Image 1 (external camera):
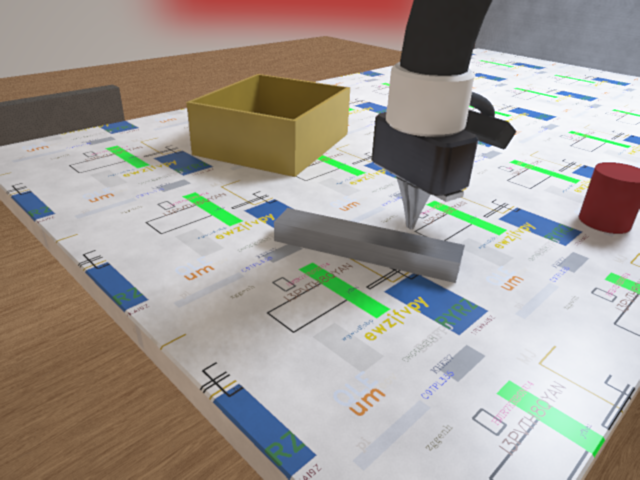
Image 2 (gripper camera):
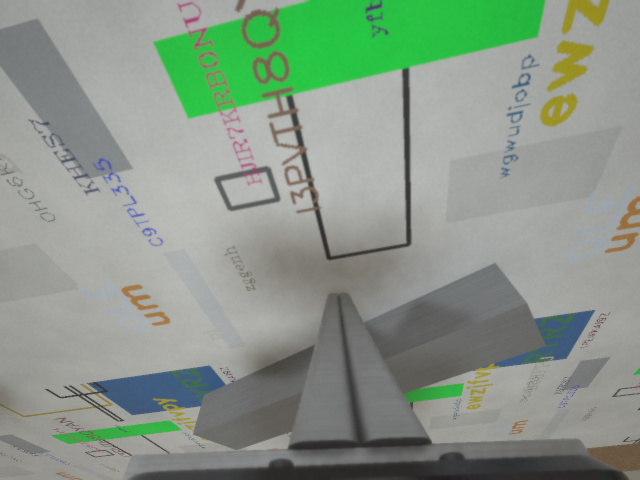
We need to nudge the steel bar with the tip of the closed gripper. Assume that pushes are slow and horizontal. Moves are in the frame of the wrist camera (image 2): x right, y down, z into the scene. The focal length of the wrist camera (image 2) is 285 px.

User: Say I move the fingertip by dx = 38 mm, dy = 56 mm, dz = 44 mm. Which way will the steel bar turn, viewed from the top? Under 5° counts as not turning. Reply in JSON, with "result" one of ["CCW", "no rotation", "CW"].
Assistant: {"result": "CW"}
